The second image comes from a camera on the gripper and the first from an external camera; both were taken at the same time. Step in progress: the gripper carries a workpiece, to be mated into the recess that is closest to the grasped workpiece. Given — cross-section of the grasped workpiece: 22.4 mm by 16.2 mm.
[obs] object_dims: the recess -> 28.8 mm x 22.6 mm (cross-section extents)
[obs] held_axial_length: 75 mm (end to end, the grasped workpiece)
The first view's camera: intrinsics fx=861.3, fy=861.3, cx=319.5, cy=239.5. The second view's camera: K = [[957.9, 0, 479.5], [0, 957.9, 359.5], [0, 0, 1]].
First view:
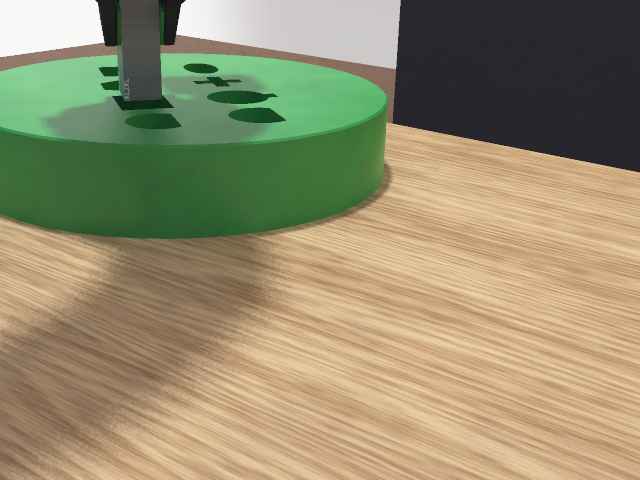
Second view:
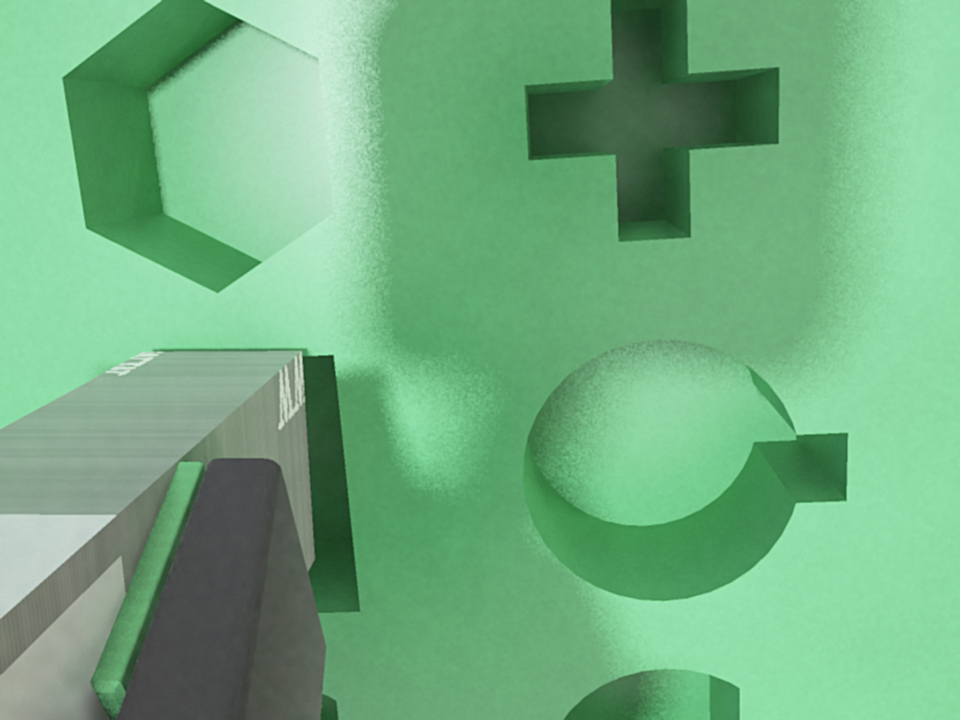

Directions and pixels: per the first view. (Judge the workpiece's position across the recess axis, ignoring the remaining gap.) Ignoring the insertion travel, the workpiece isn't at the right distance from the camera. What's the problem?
It's too far from the camera.
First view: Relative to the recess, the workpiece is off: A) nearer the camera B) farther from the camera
B
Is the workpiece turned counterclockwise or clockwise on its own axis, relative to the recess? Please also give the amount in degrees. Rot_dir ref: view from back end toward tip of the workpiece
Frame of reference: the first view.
clockwise, 3°
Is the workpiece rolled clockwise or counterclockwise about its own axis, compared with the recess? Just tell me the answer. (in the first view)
clockwise
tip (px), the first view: (140, 94)
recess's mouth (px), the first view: (142, 101)
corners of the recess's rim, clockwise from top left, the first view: (111, 96), (161, 93), (174, 107), (121, 110)
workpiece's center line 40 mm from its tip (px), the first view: (136, 3)
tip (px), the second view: (230, 457)
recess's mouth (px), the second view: (243, 491)
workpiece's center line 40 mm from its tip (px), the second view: (28, 665)
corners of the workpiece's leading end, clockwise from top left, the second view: (143, 351), (301, 350), (314, 558), (164, 557)
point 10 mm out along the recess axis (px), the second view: (211, 528)
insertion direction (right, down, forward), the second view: [0.06, -0.23, 0.97]
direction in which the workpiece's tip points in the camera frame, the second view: [0.06, -0.23, 0.97]
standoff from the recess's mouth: 2.1 mm
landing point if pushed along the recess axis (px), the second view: (237, 450)
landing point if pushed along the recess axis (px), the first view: (140, 99)
